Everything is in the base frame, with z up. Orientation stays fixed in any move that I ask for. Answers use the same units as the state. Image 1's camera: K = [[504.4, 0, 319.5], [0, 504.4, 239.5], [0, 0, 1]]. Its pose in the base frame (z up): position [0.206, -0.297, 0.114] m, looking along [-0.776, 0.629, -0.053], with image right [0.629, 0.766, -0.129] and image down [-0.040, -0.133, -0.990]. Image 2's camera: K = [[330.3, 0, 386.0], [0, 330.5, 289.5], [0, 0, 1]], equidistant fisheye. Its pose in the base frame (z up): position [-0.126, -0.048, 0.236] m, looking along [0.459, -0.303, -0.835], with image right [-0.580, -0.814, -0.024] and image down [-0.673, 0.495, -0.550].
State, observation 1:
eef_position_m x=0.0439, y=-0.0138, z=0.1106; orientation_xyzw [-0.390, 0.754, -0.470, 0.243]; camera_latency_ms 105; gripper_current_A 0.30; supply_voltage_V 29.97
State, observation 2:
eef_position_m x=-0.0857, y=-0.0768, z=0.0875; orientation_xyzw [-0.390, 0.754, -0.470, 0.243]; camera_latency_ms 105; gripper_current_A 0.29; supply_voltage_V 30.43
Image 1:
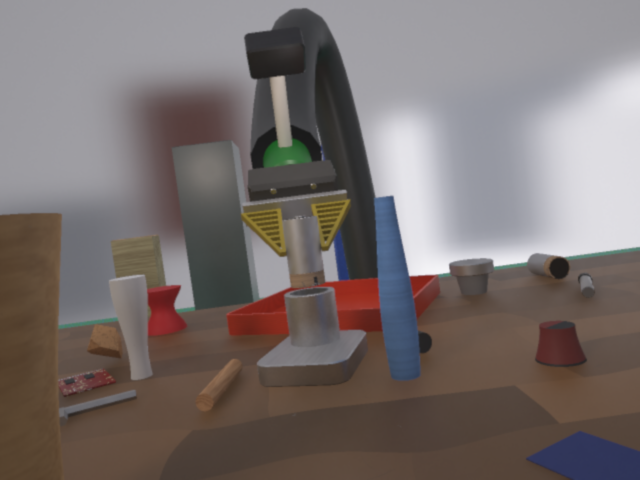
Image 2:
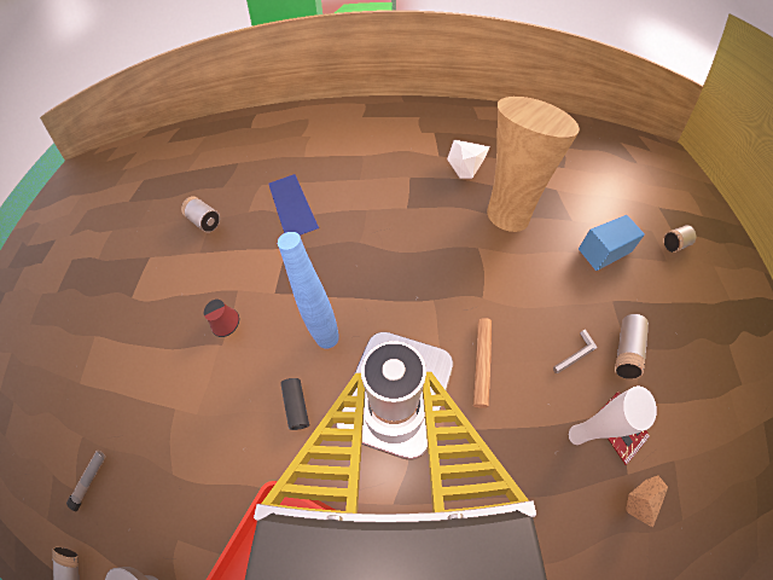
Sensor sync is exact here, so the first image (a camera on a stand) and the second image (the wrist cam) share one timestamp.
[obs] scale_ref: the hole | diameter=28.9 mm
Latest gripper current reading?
0.29 A
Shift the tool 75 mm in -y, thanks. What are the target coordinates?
x=-0.0857, y=-0.1518, z=0.0875
